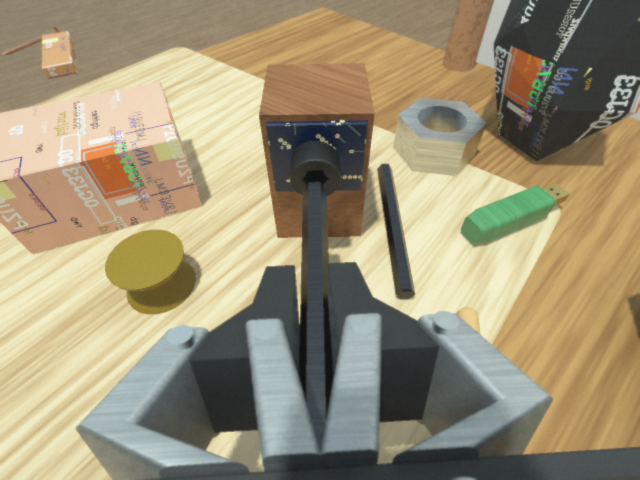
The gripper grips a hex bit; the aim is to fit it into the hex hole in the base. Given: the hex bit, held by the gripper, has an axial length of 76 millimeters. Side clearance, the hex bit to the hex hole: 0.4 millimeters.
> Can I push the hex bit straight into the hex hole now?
Yes. It's lined up and straight, so guide it straight in.
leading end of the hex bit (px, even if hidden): (314, 189)
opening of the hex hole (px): (315, 180)
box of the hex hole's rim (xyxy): [303, 171, 327, 188]
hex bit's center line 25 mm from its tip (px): (315, 248)
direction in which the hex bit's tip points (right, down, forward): [-0.01, -0.76, 0.65]
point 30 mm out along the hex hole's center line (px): (315, 250)
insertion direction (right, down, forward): [-0.01, -0.76, 0.65]
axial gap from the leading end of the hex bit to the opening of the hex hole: 4.4 mm
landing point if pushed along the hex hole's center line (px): (314, 180)
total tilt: 0°
